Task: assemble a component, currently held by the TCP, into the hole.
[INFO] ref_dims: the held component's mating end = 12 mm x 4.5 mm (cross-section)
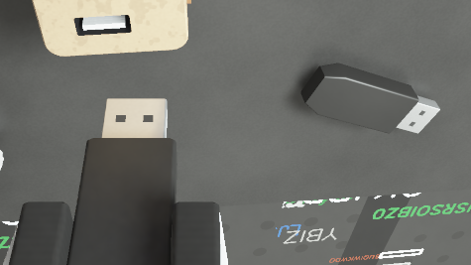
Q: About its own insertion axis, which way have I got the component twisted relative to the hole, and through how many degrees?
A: Clockwise, through 3 degrees.
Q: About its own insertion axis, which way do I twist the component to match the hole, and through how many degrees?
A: Counterclockwise, through 3 degrees.
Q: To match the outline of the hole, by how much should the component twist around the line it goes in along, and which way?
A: Anticlockwise, 3°.
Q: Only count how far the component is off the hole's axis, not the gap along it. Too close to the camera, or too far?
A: Too far.
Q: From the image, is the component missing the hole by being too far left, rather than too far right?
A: No
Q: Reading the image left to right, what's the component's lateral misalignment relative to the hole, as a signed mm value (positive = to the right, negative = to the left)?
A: +8.5 mm
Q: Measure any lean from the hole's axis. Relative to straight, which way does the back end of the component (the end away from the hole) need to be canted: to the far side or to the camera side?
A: Camera side
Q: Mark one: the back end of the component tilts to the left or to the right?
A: left
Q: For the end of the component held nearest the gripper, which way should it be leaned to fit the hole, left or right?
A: right
